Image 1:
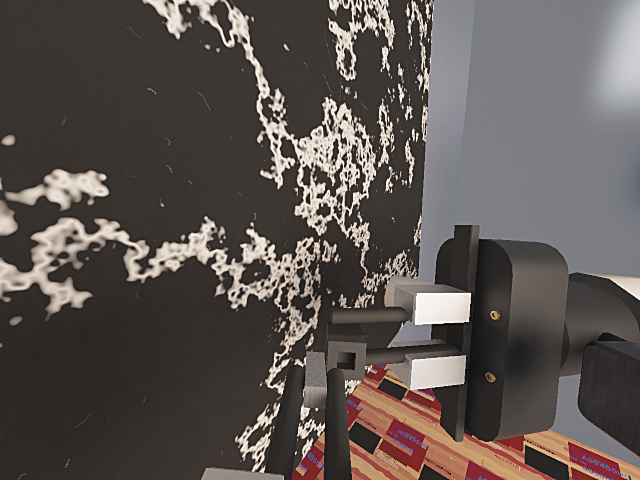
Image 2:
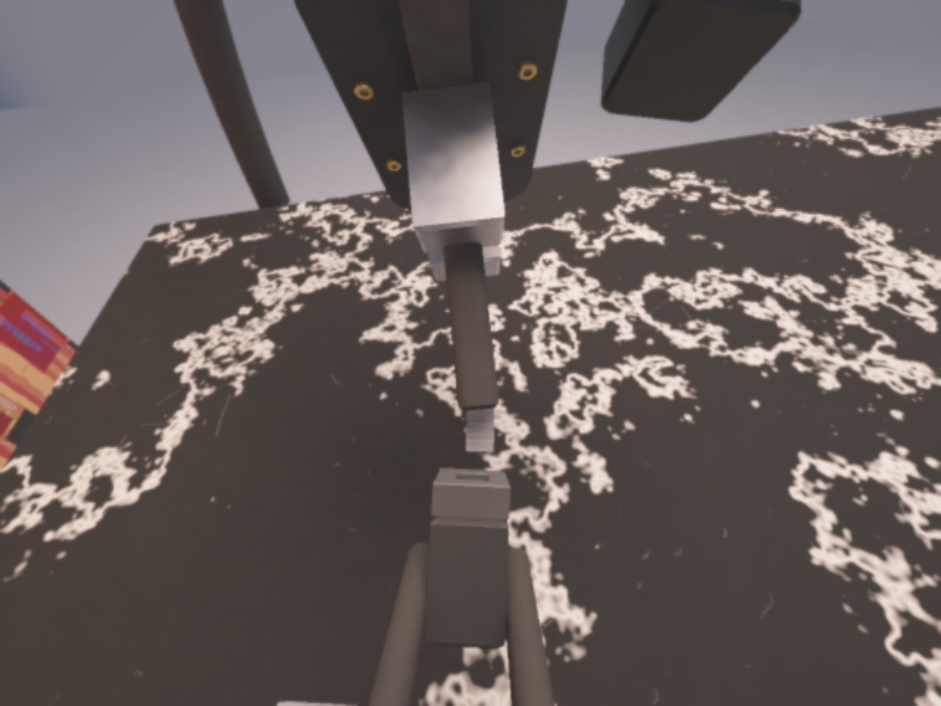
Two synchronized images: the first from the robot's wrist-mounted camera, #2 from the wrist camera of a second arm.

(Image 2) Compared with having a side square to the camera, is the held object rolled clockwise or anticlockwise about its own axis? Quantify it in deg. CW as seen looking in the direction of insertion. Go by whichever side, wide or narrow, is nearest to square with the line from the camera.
clockwise, 0.8 degrees
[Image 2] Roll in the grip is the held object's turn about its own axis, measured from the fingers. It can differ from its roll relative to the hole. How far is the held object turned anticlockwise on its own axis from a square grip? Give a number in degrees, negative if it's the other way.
0.0
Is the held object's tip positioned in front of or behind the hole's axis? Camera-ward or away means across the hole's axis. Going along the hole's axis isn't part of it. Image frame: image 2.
behind
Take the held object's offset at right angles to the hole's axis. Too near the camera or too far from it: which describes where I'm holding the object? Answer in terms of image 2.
Too far from it.
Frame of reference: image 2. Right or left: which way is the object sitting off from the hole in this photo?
right
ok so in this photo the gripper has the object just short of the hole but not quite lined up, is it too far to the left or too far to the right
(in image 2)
too far to the right
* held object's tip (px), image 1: (314, 360)
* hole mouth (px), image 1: (346, 361)
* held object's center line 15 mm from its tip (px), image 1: (315, 381)
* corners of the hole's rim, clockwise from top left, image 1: (337, 352), (355, 353), (354, 370), (336, 369)
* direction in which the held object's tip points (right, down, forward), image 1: [-0.03, -0.06, 1.00]
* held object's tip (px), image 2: (479, 448)
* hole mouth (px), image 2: (472, 476)
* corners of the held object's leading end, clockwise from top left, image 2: (467, 445), (492, 446), (493, 452), (465, 451)
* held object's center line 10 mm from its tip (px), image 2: (480, 413)
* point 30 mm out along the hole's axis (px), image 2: (477, 355)
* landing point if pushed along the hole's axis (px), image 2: (479, 466)
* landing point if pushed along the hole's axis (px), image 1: (315, 355)
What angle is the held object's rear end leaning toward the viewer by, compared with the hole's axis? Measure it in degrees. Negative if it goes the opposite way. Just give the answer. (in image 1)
-1.2
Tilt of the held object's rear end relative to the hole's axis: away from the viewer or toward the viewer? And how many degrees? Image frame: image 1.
away, 1.2 degrees
